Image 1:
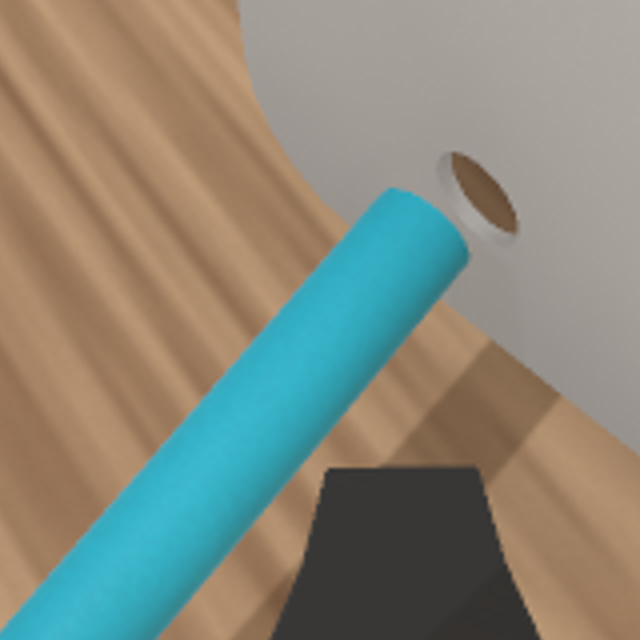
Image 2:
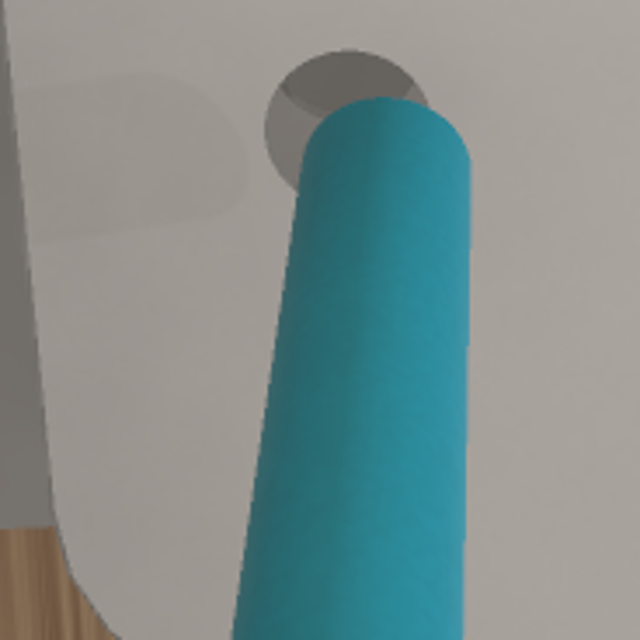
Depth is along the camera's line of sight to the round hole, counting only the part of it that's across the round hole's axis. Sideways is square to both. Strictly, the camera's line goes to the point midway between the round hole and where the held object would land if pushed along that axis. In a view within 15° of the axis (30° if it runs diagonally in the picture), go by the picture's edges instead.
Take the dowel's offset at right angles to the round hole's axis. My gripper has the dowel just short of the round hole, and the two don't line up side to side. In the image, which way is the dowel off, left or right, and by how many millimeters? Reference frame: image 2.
Right, 2.1 mm
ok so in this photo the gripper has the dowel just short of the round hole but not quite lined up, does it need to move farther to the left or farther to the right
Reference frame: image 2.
farther to the left
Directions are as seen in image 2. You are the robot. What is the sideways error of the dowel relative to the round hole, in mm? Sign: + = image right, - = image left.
+2.1 mm
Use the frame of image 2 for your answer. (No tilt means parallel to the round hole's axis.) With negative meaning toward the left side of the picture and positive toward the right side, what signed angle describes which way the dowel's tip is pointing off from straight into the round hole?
+4°
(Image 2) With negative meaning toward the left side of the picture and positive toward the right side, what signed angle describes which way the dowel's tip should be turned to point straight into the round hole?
-4°
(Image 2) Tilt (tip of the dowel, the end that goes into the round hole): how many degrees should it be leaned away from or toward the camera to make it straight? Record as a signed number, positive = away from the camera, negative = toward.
9°
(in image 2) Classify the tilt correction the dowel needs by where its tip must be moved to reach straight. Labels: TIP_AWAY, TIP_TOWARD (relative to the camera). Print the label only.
TIP_AWAY
